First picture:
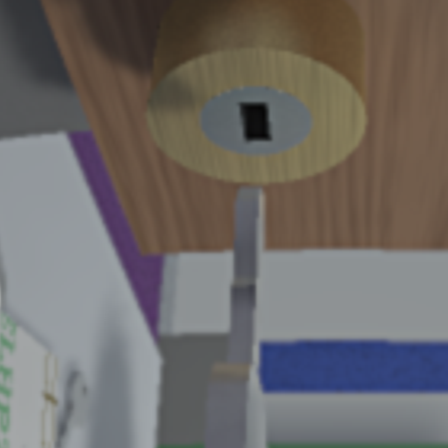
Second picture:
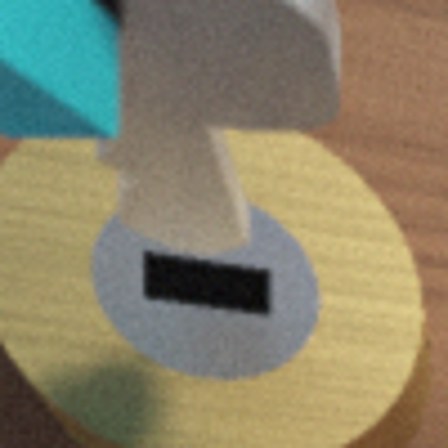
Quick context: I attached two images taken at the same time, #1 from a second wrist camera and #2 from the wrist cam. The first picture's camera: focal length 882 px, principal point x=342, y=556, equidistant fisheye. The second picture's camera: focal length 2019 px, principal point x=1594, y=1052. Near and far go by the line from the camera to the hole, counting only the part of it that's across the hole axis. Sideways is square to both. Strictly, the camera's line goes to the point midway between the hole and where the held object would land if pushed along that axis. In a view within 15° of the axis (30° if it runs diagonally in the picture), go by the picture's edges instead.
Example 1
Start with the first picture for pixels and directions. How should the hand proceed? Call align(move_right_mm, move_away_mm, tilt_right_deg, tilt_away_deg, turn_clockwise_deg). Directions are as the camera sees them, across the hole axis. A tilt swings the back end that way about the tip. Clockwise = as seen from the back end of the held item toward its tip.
align(0.0, -0.3, 0, 0, 0)
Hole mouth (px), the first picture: x=255, y=122
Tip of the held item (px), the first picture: x=251, y=192
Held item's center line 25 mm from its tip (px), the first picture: x=240, y=415
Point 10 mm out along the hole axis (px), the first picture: x=251, y=195
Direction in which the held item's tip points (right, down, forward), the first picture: [0.00, -0.98, 0.19]
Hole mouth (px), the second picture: x=208, y=284
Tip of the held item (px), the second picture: x=192, y=232
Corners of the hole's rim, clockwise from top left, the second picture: x=142, y=250, x=272, y=270, x=272, y=317, x=142, y=298
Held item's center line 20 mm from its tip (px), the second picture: x=134, y=93
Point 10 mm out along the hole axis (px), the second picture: x=184, y=227
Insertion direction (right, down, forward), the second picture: [-0.46, 0.00, 0.89]
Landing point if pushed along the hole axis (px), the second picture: x=214, y=285
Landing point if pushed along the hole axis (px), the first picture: x=255, y=123
